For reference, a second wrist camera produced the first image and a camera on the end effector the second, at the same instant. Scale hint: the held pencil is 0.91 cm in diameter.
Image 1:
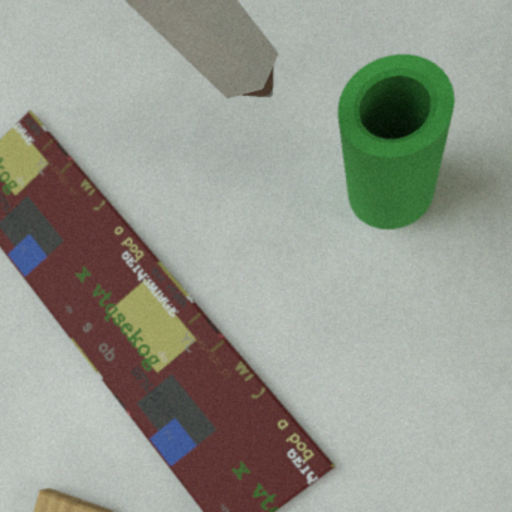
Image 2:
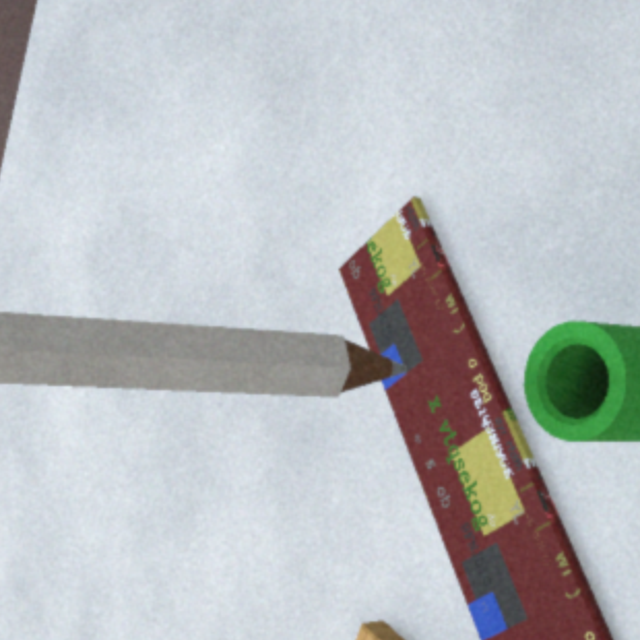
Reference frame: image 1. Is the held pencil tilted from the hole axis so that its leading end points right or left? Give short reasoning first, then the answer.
Leading end at (269, 94)
20 mm back along its center line: (217, 35)
If it were straight, that would be at (248, 26)
The difference has a component of 32.4 px left
At about 9.12 px/mm, that's 32.4 / 9.12 = 3.6 mm
Its back end leans asin(3.6 / 20) = 10° that way, so its leading end points right
Answer: Right
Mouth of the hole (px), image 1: (394, 105)
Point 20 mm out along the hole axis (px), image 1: (397, 44)
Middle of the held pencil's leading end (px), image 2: (405, 369)
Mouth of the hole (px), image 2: (572, 381)
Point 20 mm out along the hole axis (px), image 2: (463, 376)
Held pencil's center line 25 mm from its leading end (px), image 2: (234, 359)
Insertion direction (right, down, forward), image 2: [0.83, 0.03, 0.56]
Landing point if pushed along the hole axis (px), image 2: (476, 372)
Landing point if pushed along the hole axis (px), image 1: (280, 128)
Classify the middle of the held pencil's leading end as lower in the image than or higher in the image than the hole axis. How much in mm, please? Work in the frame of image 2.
0.5 mm higher
